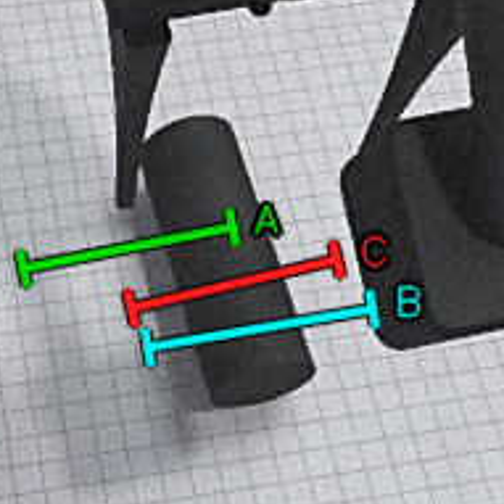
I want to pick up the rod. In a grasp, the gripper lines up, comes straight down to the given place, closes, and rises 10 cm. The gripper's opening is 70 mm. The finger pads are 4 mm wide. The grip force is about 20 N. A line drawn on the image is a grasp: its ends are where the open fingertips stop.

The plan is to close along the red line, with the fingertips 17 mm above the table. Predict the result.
It's held firmly, and lifts cleanly.
